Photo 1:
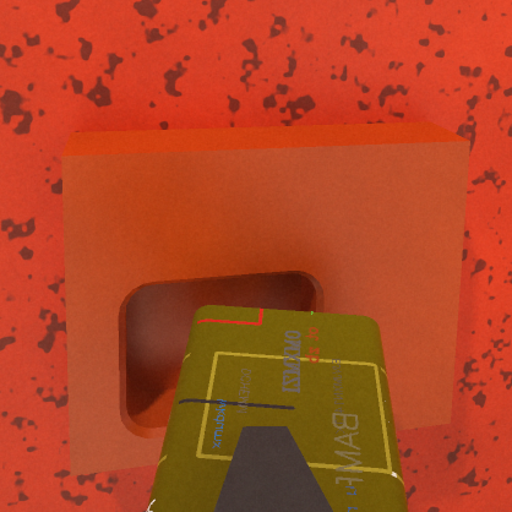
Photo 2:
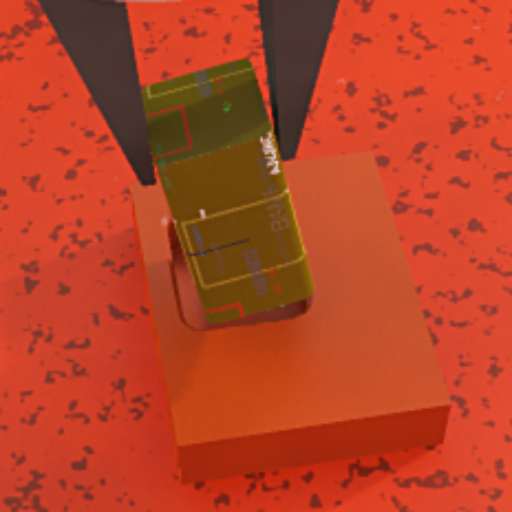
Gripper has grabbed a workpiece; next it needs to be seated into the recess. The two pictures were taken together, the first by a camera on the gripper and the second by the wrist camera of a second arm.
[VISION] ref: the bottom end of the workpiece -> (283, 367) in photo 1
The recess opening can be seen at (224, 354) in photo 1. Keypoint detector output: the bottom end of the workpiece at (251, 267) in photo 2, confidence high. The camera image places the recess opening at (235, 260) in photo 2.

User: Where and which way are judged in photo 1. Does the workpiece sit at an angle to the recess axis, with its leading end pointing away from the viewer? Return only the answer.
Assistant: no
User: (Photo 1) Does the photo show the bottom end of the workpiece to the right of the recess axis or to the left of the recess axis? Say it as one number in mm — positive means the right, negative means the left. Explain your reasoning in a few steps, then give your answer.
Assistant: Leading end at (283, 367), recess at (224, 354)
Gap along the axis ≈ 8.0 mm
Pushed straight in, it lands at (273, 339)
Its miss has a component of 51.0 px to the right
Scale that way ≈ 5.74 px/mm
Offset = 51.0 / 5.74 = 8.9 mm
So: 8.9
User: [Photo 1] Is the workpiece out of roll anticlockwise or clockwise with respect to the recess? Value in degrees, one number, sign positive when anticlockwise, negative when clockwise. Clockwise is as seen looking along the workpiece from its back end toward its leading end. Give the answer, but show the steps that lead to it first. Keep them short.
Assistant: Across its leading end, its midline runs from (193, 360) to (375, 373)
Matched to the recess, that would run from (193, 360) to (375, 373)
So it's rolled about 0°
So: 0
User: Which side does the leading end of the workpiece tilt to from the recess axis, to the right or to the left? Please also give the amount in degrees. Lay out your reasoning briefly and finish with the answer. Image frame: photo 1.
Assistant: Leading end at (283, 367)
10 mm back along its center line: (281, 419)
If it were straight, that would be at (299, 407)
The difference has a component of 20.3 px to the left
At about 6.74 px/mm, that's 20.3 / 6.74 = 3.0 mm
Its back end leans asin(3.0 / 10) = 17° that way, so its leading end points to the right
So: 17° right
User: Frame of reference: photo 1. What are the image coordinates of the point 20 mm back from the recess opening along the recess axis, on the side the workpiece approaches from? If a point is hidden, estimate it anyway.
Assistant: (243, 435)
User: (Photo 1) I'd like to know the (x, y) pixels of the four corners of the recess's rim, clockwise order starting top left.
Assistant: (124, 290), (319, 274), (314, 411), (126, 436)
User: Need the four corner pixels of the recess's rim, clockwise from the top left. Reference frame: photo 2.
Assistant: (163, 210), (281, 194), (311, 312), (186, 330)
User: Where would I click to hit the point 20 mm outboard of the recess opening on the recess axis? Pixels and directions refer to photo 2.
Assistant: (235, 200)
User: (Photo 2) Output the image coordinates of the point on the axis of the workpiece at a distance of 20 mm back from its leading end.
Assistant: (228, 192)
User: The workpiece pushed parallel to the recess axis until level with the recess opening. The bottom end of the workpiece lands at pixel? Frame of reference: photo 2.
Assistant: (250, 290)
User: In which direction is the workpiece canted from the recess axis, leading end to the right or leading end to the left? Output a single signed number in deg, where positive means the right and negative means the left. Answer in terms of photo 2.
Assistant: 14
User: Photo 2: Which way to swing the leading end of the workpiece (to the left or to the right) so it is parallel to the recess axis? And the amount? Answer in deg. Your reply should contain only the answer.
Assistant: 14° left
